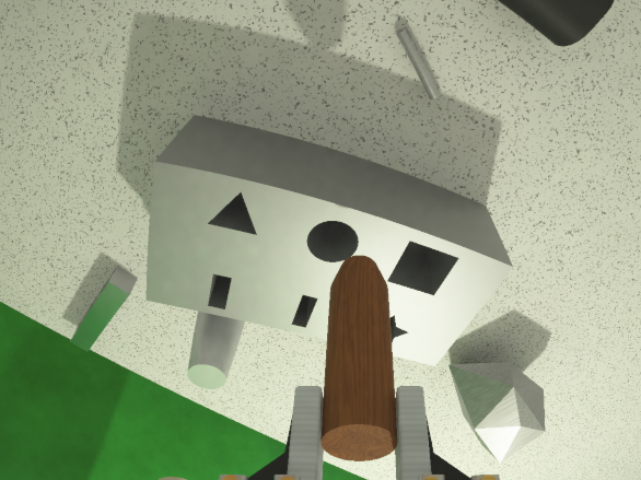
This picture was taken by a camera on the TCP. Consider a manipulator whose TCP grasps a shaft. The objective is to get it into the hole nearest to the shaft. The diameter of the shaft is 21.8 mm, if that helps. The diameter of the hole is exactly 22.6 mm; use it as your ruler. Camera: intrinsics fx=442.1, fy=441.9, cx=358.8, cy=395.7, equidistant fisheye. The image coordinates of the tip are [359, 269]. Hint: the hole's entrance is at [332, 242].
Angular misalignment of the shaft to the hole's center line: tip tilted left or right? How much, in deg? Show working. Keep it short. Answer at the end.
Tip at [359, 269]
50 mm back along its center line: [359, 367]
If it were straight, that would be at [362, 367]
The difference has a component of 2.9 px left
At about 3.13 px/mm, that's 2.9 / 3.13 = 0.9 mm
Its back end leans asin(0.9 / 50) = 1° that way, so its tip points right
Answer: right, 1°

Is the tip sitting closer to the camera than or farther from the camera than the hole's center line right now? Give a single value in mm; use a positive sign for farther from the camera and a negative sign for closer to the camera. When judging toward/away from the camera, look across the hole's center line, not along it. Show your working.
Tip at [359, 269], hole at [332, 242]
Gap along the axis ≈ 23.1 mm
Pushed straight in, it lands at [358, 237]
Its miss has a component of 4.8 px closer to the camera
Scale that way ≈ 1.86 px/mm
Offset = 4.8 / 1.86 = 2.6 mm
Answer: -2.6
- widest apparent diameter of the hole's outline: 51 px
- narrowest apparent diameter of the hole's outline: 41 px
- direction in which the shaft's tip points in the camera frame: [0.00, -0.82, 0.58]
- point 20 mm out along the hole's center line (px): [331, 269]
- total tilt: 1°
